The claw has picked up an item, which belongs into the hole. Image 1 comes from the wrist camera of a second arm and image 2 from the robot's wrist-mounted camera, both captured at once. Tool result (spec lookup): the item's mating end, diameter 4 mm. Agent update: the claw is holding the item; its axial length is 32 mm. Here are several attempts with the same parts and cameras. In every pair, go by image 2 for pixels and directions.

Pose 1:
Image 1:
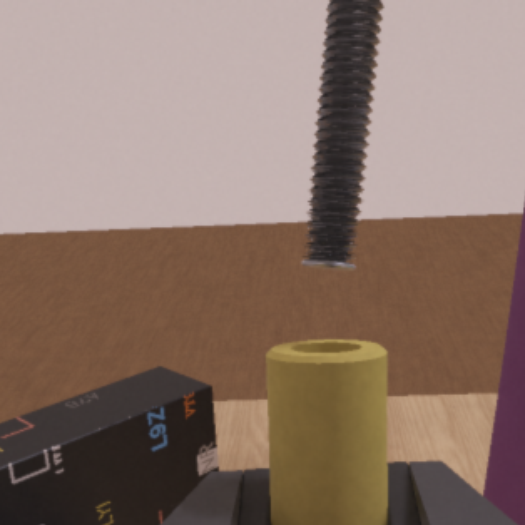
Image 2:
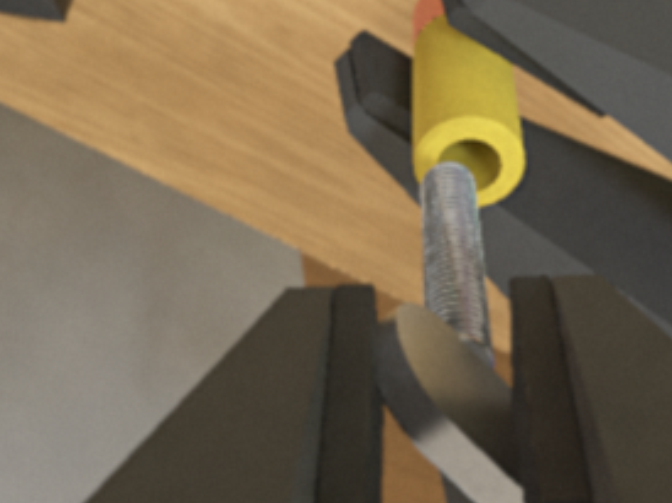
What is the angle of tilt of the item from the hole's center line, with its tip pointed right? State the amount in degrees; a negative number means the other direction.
-1

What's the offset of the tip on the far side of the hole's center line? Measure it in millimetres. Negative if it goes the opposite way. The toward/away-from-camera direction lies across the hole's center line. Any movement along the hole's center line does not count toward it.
-2
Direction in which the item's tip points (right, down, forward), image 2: [0.05, -0.45, 0.89]

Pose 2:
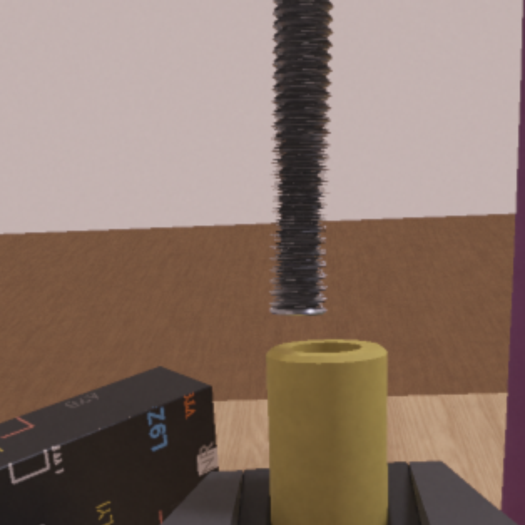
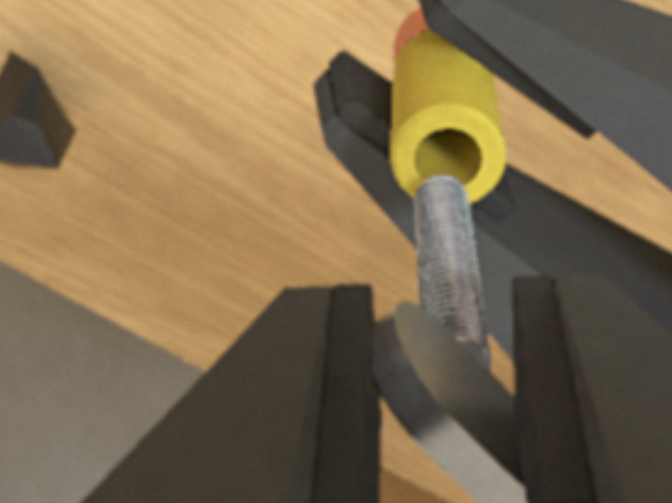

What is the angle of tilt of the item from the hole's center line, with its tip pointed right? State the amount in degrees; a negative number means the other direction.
-1

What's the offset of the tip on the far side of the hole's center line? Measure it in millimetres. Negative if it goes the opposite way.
2
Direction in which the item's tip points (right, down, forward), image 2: [0.04, -0.41, 0.91]

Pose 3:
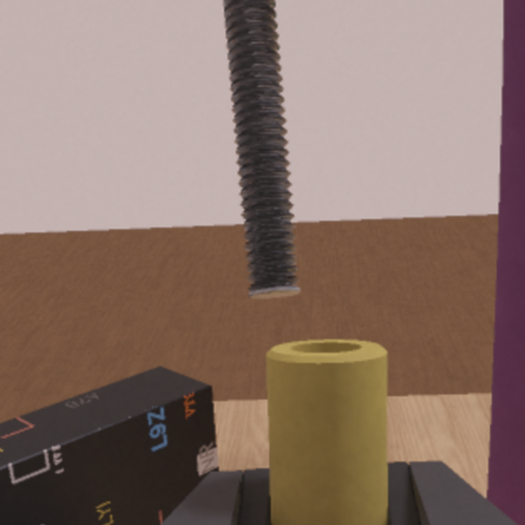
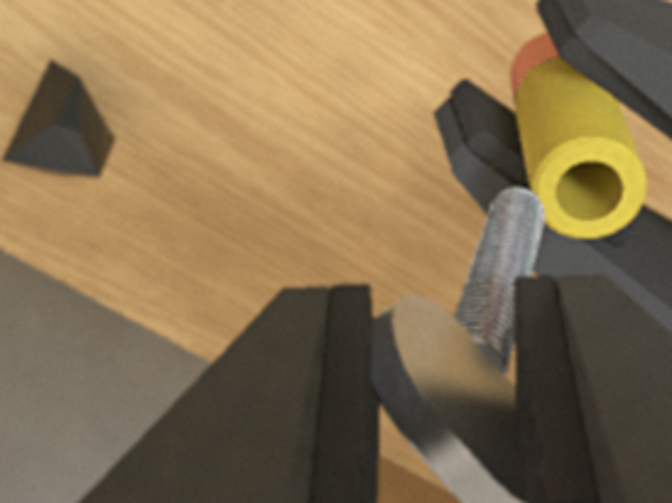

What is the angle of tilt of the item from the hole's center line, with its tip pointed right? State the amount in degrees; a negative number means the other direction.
9
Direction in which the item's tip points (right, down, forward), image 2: [0.24, -0.37, 0.90]

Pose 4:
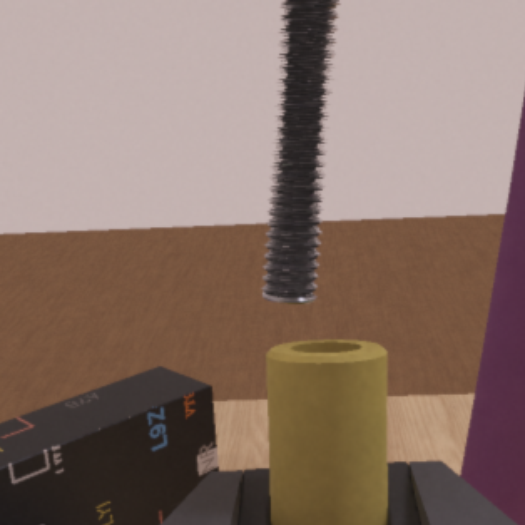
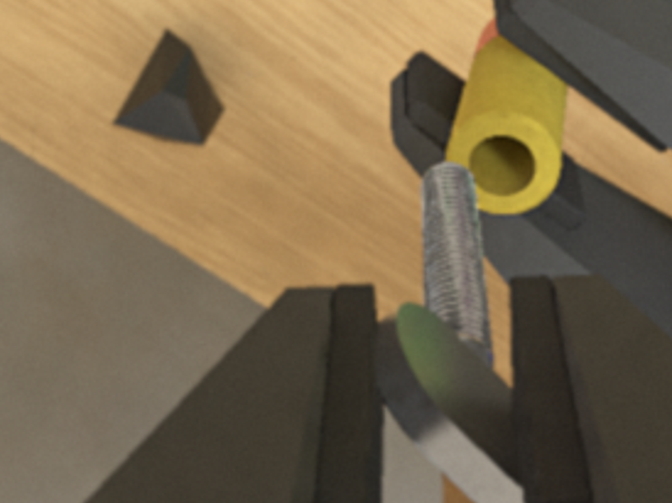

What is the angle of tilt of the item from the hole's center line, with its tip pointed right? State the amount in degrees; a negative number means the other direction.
-8

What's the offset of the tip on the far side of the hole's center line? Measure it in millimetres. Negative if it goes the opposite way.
1
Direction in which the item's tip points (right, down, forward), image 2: [0.05, -0.45, 0.89]

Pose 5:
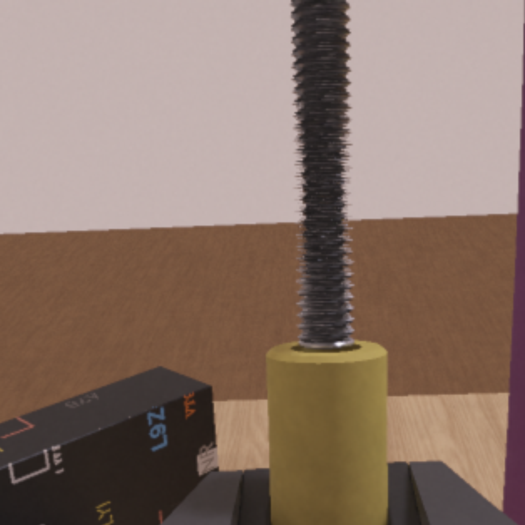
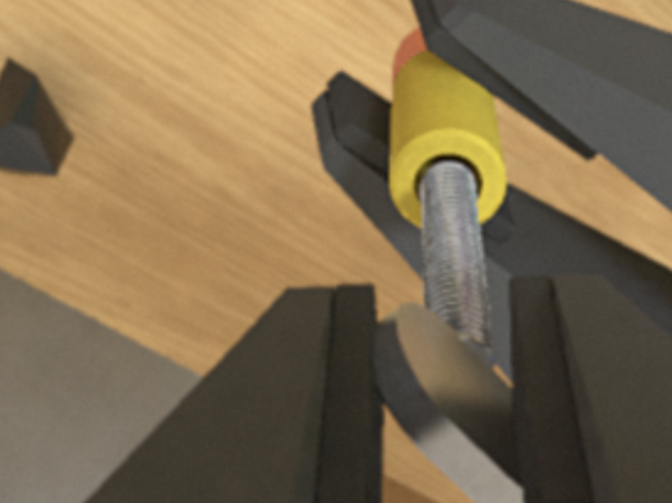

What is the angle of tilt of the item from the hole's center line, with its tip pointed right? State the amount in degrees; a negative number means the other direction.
0

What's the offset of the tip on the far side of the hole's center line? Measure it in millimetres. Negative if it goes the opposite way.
0
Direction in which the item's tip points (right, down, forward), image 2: [0.05, -0.45, 0.89]
